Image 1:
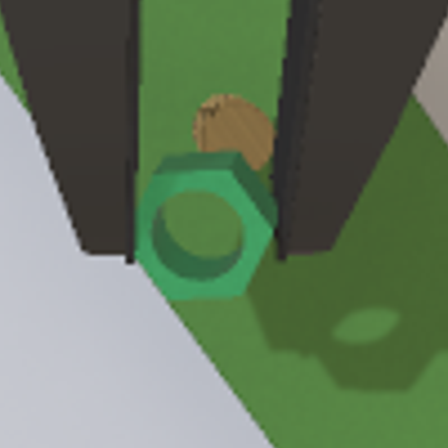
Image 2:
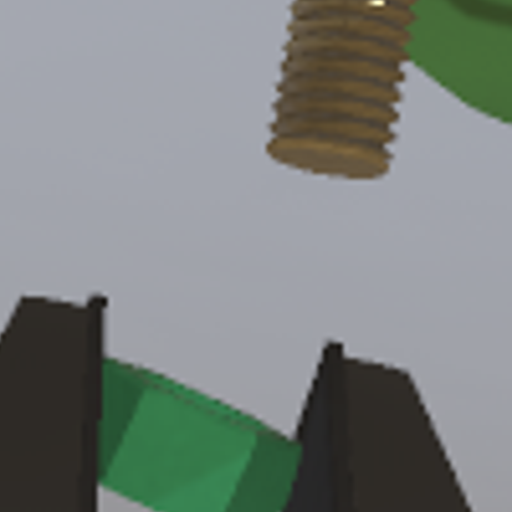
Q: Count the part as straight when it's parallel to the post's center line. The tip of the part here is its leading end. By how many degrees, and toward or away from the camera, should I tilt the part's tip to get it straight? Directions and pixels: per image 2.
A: 10 degrees, away from the camera.
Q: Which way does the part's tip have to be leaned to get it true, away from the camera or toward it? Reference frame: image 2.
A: Away
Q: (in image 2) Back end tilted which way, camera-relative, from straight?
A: Away from the camera.
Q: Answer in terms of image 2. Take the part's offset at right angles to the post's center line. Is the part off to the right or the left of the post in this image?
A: The left
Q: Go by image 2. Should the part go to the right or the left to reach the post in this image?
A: The right
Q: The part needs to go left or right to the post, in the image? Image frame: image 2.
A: Right
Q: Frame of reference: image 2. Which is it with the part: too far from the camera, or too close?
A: Too far from the camera, 4.0 mm.
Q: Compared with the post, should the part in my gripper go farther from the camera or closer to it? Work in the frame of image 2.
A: It should go closer to the camera.
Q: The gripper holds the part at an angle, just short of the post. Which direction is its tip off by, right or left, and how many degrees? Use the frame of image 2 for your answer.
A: Right, 15 degrees
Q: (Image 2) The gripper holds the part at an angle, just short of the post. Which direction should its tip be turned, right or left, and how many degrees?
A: Left, 15 degrees
